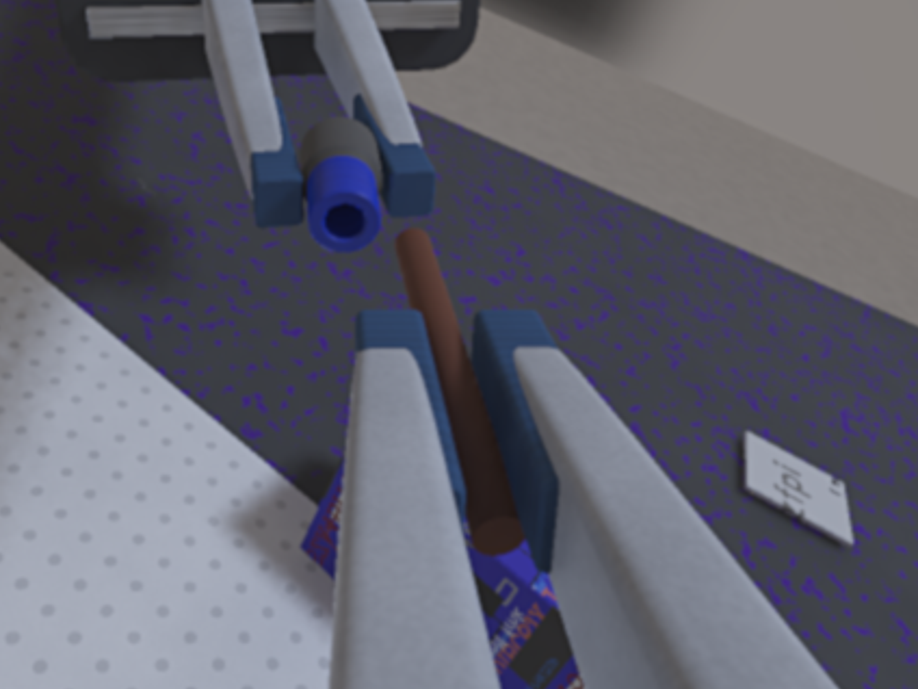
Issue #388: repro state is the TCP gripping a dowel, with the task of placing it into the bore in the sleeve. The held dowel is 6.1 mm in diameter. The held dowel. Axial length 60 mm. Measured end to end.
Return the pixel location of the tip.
(411, 243)

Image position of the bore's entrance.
(344, 222)

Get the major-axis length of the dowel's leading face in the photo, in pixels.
36

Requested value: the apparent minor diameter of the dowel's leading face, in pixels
30

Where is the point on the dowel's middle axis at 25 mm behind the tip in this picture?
(439, 334)

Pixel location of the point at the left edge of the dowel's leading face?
(394, 246)

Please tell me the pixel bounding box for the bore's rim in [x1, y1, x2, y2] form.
[324, 205, 365, 240]

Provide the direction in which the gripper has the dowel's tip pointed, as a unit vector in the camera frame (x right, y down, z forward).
[-0.14, -0.49, 0.86]

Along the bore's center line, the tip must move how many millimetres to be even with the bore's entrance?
10.8 mm

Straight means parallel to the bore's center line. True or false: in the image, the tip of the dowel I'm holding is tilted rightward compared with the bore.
False

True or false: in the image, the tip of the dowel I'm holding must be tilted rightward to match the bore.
True
